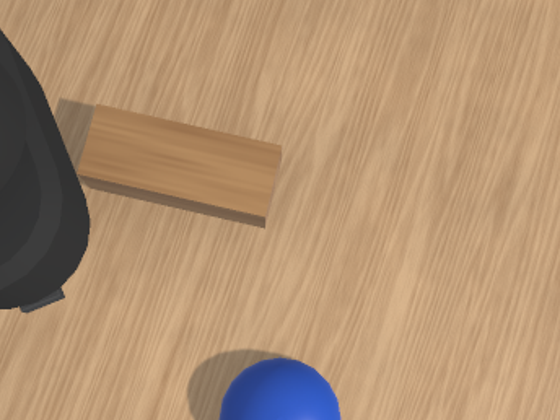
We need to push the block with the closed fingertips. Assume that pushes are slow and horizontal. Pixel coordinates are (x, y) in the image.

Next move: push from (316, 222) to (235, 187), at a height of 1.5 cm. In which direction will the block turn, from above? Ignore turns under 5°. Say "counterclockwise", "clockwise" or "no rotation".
no rotation
